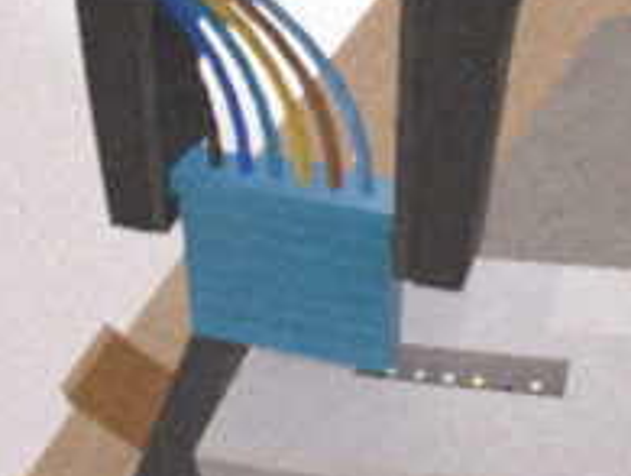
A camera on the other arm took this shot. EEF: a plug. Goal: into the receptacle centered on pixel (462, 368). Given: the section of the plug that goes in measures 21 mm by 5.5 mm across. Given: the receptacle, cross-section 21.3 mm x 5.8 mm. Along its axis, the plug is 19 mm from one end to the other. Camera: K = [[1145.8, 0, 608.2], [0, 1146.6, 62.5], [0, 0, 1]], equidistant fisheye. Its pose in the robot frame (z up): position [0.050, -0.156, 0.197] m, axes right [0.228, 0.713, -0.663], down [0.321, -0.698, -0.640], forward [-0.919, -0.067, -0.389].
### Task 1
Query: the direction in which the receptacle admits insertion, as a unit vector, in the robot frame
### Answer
[-0.12, -0.67, -0.73]

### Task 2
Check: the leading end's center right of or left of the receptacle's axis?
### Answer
Left

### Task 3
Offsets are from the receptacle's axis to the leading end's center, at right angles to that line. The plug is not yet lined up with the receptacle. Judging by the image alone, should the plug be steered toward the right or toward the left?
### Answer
Toward the right

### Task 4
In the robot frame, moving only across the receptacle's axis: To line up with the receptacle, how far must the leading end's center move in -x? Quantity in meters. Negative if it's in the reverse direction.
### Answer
-0.0049

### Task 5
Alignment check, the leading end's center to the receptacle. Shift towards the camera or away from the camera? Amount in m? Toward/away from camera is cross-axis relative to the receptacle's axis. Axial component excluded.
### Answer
Towards, 0.0052 m

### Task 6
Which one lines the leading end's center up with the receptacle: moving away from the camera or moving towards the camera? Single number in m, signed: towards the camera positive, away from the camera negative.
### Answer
0.0052

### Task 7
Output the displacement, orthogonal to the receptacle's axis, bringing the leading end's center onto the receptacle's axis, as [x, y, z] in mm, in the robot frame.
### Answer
[4.9, 11.8, -11.5]

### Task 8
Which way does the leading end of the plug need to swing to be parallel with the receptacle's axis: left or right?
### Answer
Right

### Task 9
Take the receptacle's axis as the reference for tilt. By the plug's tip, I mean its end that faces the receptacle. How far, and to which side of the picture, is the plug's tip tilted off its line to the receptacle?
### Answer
6° to the left

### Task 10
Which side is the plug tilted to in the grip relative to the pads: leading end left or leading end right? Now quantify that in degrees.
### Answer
0°

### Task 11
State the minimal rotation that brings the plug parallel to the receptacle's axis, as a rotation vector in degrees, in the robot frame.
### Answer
[6, 0, -1]
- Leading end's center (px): (296, 339)
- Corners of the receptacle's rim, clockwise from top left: (368, 338), (571, 359), (563, 398), (352, 375)
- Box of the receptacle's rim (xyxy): [352, 338, 571, 398]
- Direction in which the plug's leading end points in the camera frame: [-0.11, 0.91, 0.40]
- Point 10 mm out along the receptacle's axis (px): (456, 290)
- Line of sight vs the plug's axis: 52°
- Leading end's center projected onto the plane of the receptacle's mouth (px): (298, 353)
